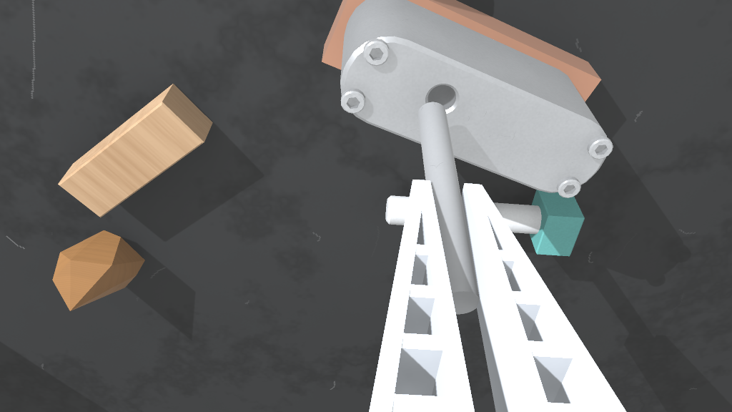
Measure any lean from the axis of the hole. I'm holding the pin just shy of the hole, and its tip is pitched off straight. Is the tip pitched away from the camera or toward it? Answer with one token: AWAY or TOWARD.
TOWARD

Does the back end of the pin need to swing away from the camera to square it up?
No

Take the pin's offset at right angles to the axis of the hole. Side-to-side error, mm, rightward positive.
-3.4 mm
